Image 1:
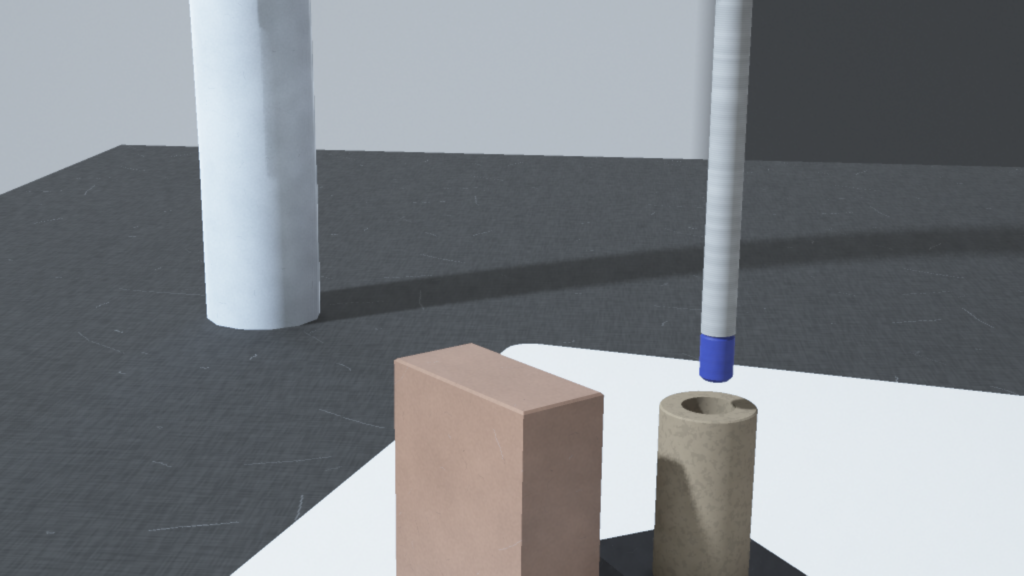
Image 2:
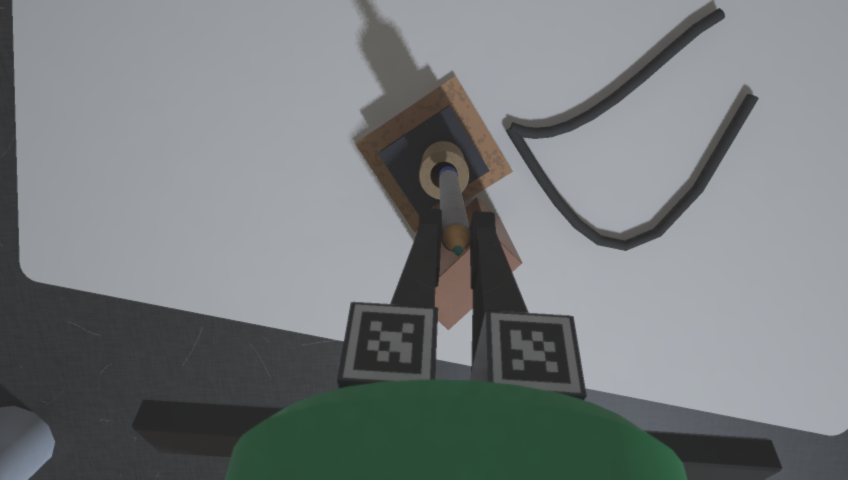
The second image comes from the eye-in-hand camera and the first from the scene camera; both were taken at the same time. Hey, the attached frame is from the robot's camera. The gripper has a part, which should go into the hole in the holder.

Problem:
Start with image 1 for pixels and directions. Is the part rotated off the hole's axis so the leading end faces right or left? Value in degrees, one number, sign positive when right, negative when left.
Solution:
0
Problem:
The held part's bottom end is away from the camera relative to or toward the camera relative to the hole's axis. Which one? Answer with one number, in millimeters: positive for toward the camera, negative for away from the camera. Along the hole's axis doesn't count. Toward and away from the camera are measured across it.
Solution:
1.8
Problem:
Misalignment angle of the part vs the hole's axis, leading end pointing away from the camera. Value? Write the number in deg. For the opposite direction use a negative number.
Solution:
0
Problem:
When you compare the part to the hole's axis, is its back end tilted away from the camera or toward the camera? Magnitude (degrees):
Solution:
0°
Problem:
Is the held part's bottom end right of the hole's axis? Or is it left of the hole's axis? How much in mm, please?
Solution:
Right, 1.5 mm
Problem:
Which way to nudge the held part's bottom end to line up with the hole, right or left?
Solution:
Left
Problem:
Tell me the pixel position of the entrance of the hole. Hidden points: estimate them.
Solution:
(708, 405)
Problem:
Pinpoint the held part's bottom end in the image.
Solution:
(715, 379)
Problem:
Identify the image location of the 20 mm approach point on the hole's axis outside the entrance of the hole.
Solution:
(712, 326)
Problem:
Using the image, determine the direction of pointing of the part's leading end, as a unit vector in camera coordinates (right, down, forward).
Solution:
[-0.01, 0.97, 0.24]
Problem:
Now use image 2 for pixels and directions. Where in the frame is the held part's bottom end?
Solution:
(448, 174)
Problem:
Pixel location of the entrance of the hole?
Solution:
(444, 175)
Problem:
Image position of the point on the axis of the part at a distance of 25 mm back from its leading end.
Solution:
(449, 184)
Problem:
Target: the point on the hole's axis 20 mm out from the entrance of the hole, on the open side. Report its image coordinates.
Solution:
(444, 182)
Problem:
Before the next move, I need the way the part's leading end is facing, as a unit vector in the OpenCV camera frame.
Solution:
[0.02, -0.28, 0.96]
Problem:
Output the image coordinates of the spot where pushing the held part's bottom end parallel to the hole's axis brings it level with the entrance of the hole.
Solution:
(447, 172)
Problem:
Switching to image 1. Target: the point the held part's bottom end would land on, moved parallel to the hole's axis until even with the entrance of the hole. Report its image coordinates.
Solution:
(714, 408)
